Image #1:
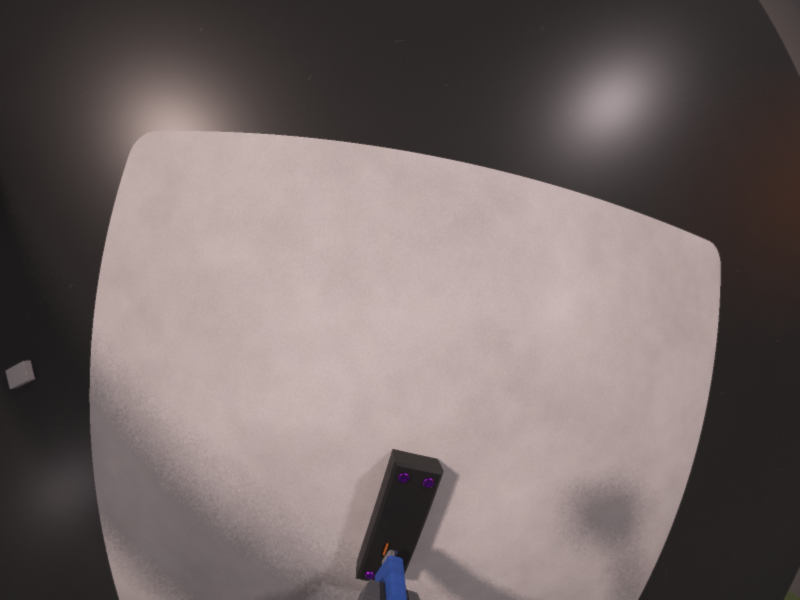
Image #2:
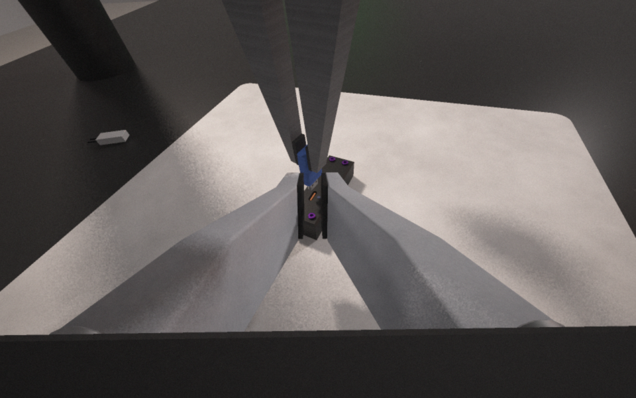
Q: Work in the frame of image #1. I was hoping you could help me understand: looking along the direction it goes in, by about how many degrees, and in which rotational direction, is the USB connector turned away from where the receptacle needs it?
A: 10° clockwise
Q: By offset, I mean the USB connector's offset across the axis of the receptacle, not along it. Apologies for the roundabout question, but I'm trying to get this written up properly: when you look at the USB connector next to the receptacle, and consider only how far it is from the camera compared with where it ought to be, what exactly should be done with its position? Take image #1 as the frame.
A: Move it farther from the camera
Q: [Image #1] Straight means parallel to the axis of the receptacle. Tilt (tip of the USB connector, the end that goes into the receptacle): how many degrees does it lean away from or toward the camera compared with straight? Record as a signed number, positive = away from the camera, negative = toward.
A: -2°
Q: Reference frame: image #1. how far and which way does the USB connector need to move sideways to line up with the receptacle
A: 0.7 mm left
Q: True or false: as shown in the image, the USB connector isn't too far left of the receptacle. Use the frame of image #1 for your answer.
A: True
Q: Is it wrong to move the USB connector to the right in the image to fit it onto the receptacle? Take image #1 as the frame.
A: Yes
